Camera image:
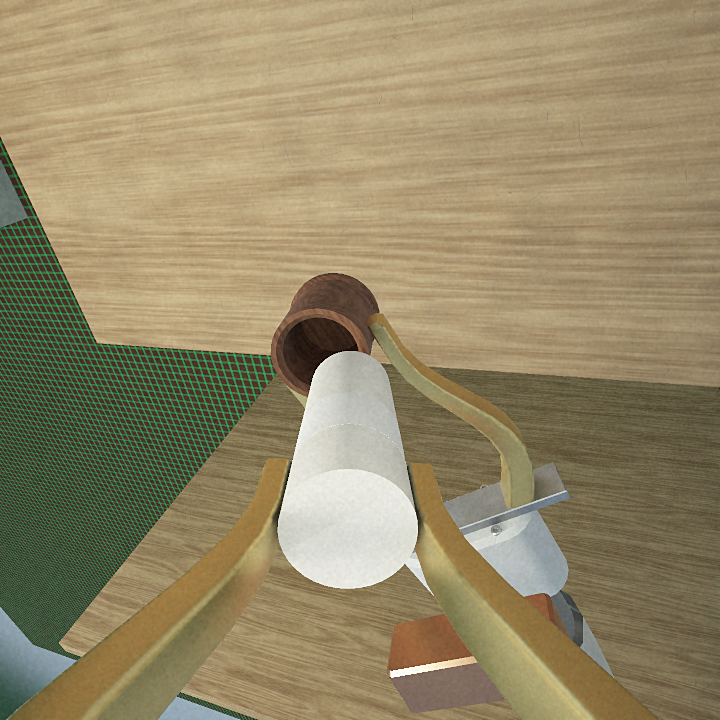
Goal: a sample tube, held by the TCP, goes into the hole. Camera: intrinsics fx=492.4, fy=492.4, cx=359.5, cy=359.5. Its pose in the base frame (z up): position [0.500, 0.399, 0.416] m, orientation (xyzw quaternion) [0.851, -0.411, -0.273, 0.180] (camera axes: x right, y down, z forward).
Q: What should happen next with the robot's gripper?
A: Swing the sample tube's rear end 3 degrees to the left and 9 degrees away from the viewer, pivoting on its tip. Move the sample tube 14 mm to the left and 4 mm toward the viewer. Then guide it straight in.

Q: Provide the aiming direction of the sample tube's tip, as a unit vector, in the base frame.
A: [-0.41, 0.11, -0.90]

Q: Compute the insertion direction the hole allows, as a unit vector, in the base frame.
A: [-0.26, 0.11, -0.96]

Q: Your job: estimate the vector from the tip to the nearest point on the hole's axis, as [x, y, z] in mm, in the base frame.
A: [-0.2, 14.0, 1.6]

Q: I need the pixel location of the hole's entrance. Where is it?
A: [319, 356]

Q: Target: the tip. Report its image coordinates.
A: [350, 387]

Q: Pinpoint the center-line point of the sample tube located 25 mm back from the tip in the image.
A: [350, 417]

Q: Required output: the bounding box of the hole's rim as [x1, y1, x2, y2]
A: [281, 319, 357, 390]

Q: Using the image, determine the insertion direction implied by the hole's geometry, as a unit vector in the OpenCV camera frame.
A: [0.09, -0.42, 0.90]

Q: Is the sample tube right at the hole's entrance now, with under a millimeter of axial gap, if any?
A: No

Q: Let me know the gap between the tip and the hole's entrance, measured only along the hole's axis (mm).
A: 8 mm

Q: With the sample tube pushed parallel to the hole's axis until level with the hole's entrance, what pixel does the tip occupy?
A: [353, 376]

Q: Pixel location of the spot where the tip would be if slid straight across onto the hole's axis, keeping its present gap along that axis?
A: [315, 366]

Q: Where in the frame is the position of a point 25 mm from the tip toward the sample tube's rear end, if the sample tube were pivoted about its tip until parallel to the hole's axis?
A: [341, 426]
